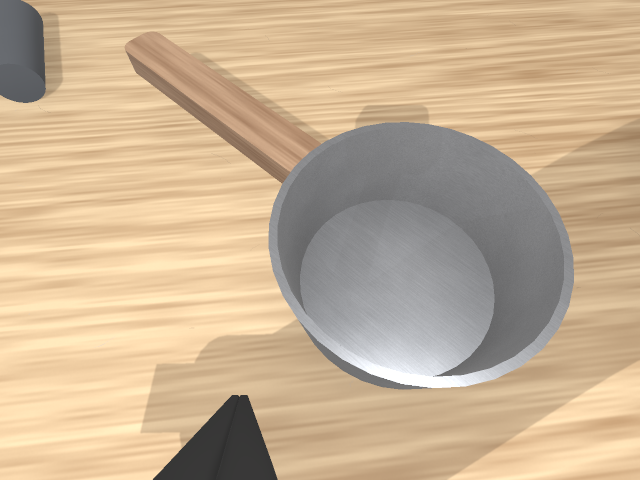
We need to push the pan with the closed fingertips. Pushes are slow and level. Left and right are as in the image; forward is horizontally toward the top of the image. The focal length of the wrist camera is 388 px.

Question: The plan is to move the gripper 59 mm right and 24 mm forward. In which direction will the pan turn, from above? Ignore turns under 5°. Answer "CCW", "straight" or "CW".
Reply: CCW
